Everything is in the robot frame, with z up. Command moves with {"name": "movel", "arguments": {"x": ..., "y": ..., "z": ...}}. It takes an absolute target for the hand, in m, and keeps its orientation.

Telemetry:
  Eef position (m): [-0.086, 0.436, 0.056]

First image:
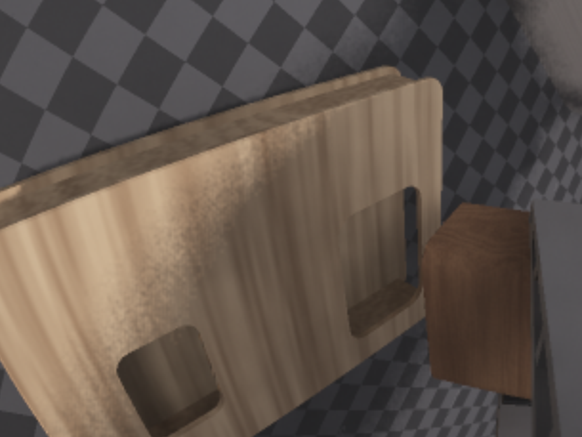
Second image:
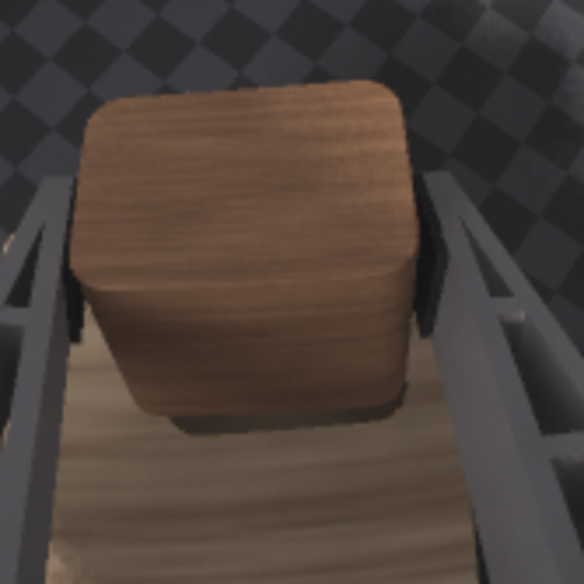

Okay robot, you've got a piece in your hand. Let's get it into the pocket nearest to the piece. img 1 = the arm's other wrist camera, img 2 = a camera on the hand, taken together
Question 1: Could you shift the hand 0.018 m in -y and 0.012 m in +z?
{"name": "movel", "arguments": {"x": -0.086, "y": 0.418, "z": 0.068}}

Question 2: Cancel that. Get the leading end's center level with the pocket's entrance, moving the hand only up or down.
{"name": "movel", "arguments": {"x": -0.086, "y": 0.436, "z": 0.035}}
